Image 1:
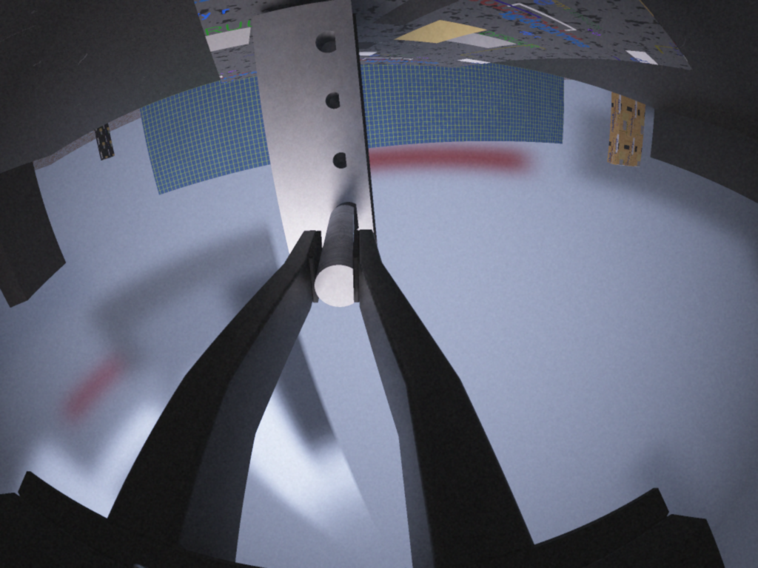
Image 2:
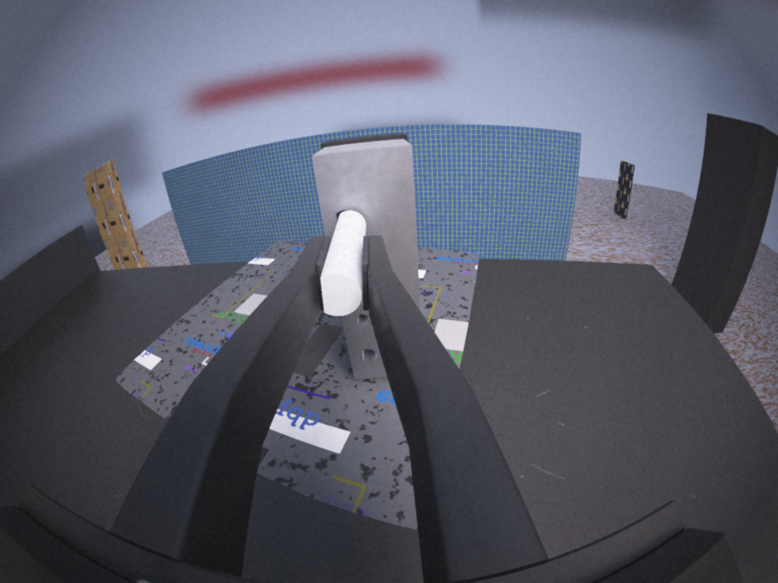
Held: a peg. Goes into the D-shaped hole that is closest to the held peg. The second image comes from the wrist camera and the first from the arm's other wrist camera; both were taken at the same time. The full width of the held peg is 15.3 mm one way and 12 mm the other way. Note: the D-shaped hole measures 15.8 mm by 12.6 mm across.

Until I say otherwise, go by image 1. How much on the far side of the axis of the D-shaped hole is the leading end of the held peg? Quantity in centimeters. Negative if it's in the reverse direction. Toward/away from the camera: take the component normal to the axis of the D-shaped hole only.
0.1
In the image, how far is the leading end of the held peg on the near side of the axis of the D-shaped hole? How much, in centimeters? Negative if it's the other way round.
-0.1
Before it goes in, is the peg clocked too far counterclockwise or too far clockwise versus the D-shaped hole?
clockwise
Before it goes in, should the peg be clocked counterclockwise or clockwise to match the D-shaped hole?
counterclockwise
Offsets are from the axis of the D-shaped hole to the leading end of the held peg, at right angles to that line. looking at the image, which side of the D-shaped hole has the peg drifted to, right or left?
left
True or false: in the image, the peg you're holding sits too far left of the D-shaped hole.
True
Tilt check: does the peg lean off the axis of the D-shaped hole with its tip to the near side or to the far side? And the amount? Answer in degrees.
0 degrees
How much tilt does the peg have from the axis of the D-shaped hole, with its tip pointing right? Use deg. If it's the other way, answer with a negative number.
0
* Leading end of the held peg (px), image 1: [345, 219]
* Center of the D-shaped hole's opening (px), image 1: [348, 217]
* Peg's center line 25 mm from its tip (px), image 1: [343, 240]
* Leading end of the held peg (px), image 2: [349, 225]
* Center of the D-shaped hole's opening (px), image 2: [347, 225]
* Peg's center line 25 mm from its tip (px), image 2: [345, 247]
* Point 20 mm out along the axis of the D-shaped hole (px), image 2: [343, 241]
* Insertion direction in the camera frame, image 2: [-0.05, -0.53, 0.85]
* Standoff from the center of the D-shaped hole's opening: 0.2 cm
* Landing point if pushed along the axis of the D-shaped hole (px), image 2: [350, 224]
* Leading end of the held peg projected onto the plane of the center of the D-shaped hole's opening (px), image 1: [345, 218]
